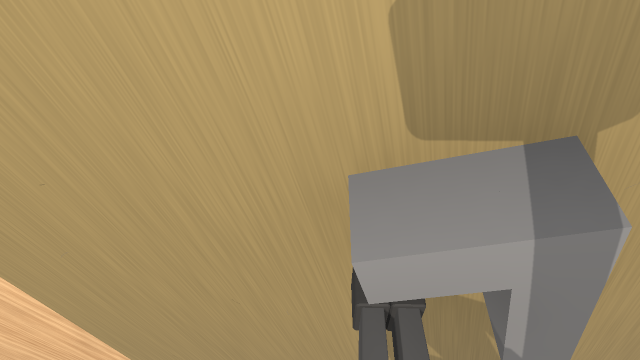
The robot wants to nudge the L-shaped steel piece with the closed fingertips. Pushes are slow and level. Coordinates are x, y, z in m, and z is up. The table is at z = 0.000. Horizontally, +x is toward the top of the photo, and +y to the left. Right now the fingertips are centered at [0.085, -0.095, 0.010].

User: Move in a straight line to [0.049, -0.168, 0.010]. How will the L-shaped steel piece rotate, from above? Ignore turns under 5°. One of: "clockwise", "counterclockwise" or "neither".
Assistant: counterclockwise
